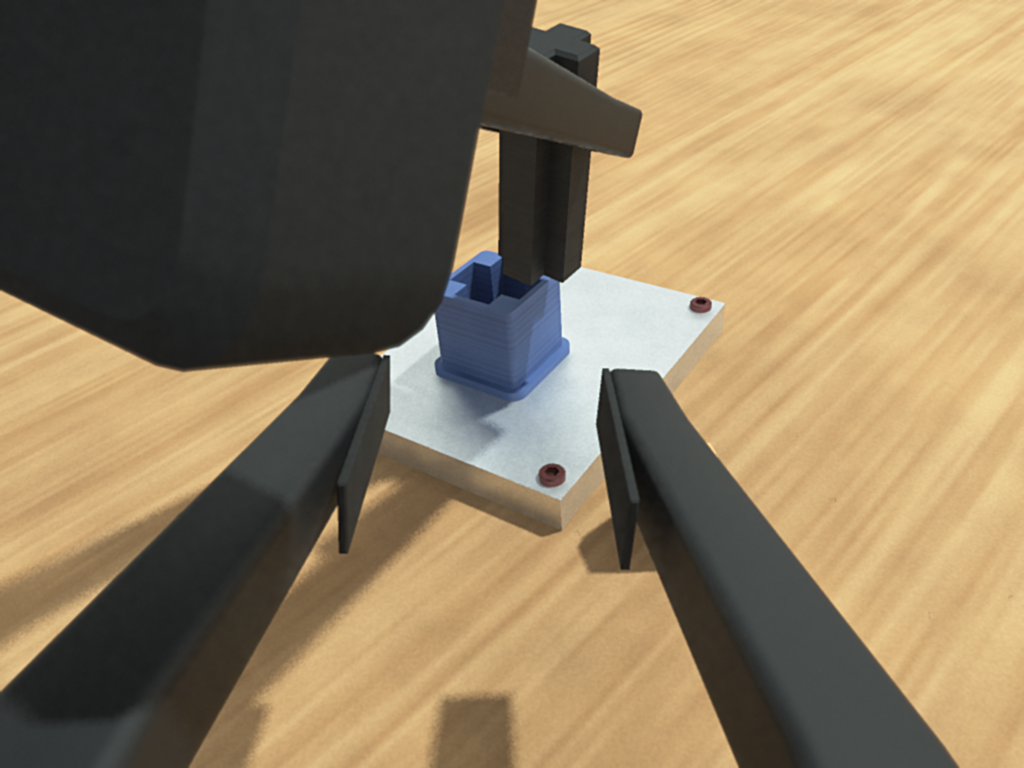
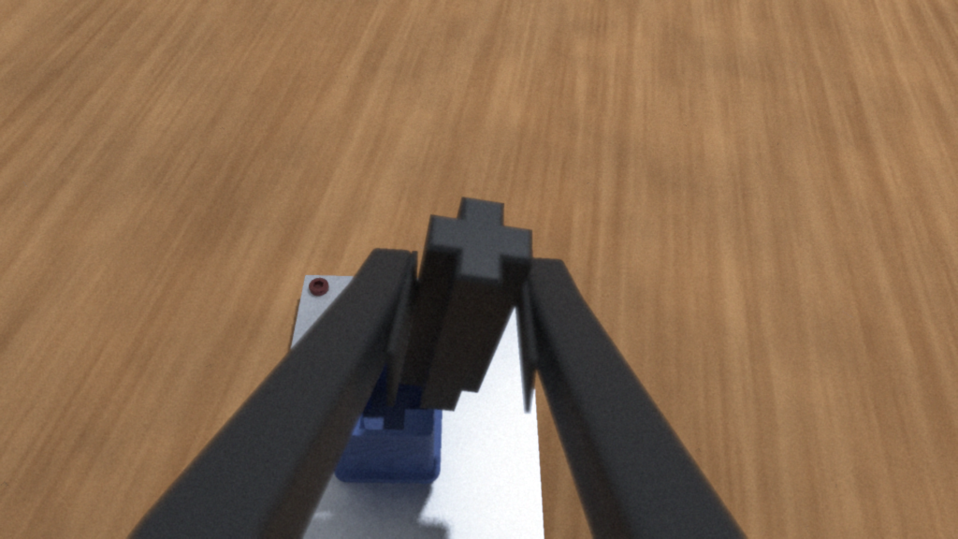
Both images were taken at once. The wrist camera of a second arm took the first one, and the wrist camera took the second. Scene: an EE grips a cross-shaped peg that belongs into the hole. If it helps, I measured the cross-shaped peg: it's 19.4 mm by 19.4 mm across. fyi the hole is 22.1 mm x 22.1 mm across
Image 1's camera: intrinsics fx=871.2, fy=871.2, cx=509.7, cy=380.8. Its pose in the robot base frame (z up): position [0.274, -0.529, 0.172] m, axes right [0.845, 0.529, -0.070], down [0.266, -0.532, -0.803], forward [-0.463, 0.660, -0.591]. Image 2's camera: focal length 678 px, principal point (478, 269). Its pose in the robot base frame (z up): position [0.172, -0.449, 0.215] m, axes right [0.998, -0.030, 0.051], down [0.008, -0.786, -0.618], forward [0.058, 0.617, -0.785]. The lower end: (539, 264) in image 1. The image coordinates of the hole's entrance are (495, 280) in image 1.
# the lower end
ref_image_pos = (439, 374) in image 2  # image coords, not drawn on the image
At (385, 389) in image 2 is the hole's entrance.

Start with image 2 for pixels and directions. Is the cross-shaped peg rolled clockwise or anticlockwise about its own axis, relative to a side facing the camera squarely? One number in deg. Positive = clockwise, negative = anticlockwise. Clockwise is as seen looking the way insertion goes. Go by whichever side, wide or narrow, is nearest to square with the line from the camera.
-11
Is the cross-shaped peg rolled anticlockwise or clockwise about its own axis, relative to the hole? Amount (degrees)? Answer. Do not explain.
clockwise, 2 degrees
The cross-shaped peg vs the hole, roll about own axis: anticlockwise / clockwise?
clockwise
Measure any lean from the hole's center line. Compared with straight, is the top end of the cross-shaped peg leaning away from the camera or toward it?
Toward
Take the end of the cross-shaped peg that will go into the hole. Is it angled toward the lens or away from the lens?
Away from the lens
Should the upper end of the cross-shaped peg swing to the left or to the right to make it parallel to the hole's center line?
left
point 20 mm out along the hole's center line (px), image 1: (489, 210)
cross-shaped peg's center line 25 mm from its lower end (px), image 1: (543, 174)
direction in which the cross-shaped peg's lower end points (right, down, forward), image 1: [-0.02, 0.74, 0.68]
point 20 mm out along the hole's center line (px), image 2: (380, 348)
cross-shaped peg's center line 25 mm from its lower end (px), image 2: (455, 323)
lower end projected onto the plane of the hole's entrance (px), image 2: (439, 390)
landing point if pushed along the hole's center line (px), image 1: (540, 292)
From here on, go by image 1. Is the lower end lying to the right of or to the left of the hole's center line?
right
